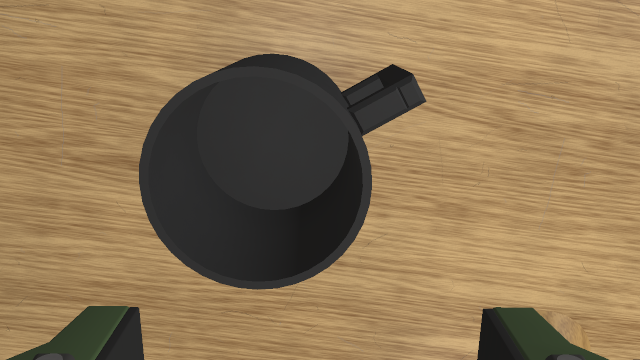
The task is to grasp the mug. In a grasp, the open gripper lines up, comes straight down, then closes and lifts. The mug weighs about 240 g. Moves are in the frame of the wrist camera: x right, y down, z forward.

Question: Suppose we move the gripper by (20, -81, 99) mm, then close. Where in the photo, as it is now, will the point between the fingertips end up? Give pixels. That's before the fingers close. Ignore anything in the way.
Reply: (364, 63)

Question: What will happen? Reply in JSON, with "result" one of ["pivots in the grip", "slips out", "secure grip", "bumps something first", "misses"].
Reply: {"result": "bumps something first"}

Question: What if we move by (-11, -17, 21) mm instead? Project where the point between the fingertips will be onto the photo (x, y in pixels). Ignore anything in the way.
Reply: (270, 245)

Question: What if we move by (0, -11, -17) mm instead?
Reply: (310, 303)

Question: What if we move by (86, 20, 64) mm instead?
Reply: (570, 338)

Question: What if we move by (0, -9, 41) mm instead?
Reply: (313, 262)
